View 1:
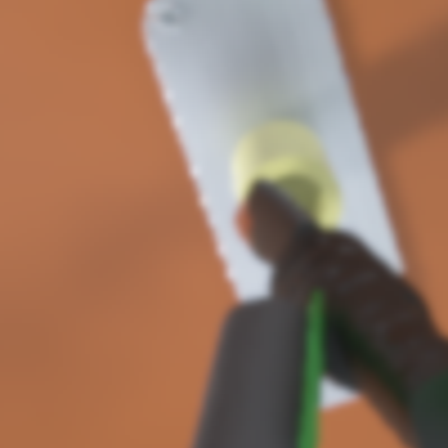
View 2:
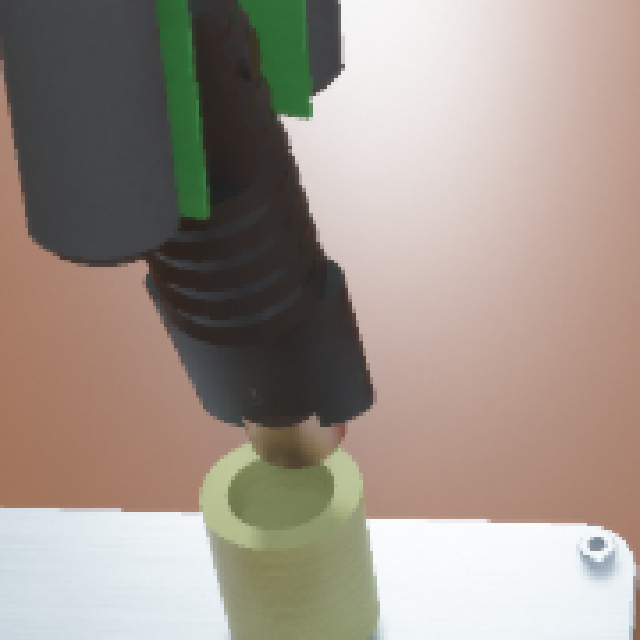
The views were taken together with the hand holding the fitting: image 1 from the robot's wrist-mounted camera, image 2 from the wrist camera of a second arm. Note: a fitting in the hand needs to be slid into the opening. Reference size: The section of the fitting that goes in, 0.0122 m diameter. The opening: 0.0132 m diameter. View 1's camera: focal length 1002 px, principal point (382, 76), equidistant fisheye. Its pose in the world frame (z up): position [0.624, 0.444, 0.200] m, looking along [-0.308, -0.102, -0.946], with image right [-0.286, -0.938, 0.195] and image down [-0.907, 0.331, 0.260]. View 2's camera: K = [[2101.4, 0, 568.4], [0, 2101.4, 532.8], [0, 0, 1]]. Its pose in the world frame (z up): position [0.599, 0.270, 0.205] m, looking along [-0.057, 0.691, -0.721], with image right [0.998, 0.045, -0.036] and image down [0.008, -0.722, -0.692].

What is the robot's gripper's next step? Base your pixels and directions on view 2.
Tilt the fitting's tail end 6° right and 12° away from the camera, pivoting on its leading end. Move the fitting 3 mm left and 5 mm toward the camera. Then slide it straight in.

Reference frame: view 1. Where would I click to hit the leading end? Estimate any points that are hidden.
(264, 216)

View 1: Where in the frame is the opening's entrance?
(291, 205)

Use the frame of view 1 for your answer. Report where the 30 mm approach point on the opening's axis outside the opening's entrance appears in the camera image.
(312, 276)

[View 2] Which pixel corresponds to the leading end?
(299, 429)

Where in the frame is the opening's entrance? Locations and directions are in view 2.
(280, 490)

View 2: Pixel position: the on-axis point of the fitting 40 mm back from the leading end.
(222, 219)

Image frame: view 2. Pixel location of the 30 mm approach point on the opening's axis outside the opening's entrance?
(244, 300)

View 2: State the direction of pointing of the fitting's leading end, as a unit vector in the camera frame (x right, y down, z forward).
[0.09, 0.51, 0.85]

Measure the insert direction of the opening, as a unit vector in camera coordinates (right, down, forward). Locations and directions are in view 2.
[0.04, 0.69, 0.72]

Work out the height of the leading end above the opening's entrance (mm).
5 mm

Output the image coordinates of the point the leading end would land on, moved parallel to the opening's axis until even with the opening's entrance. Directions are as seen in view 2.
(304, 460)

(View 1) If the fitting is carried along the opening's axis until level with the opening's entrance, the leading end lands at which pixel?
(261, 205)
